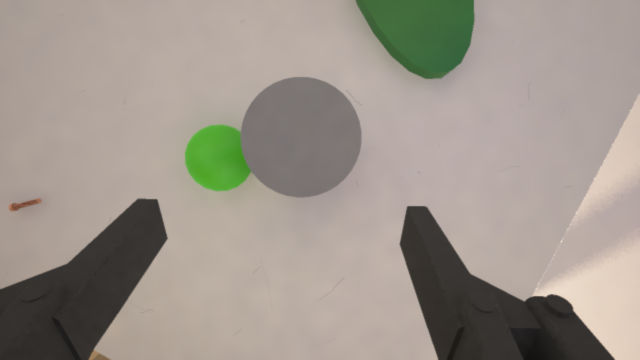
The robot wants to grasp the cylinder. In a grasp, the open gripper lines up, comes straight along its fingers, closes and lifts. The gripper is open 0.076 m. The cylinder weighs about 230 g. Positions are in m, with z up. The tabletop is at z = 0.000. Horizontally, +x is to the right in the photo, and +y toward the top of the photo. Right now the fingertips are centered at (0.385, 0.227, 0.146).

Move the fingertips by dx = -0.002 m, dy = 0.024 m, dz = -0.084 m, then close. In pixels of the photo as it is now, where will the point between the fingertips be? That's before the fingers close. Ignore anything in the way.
(295, 165)

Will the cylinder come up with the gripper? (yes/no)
yes

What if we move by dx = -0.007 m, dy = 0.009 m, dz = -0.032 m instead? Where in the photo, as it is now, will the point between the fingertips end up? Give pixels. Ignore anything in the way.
(274, 191)

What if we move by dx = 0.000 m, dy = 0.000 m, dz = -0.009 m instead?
(286, 220)
